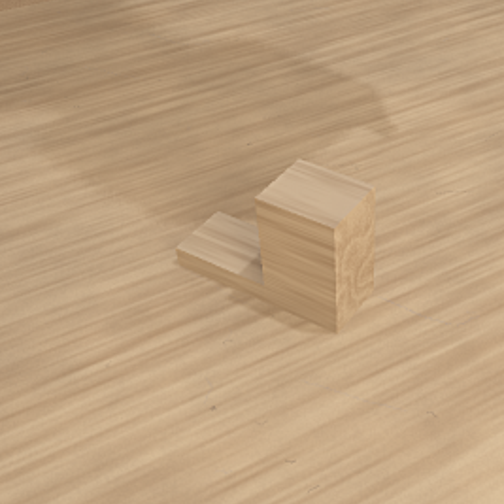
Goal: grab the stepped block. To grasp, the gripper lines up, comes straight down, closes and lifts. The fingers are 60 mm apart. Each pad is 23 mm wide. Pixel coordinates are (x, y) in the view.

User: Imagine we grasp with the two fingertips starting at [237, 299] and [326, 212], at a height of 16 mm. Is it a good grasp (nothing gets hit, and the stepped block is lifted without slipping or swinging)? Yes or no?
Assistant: Yes
